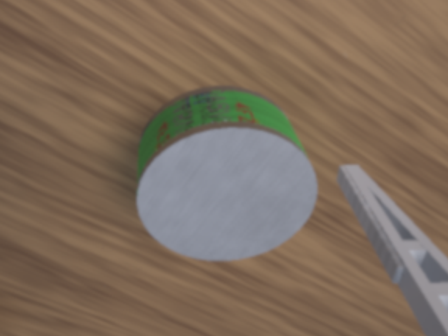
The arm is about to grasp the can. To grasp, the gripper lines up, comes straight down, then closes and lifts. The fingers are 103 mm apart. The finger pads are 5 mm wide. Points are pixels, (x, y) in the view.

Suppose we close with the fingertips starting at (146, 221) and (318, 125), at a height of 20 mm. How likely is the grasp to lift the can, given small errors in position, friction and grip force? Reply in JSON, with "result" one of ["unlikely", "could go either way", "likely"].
{"result": "likely"}
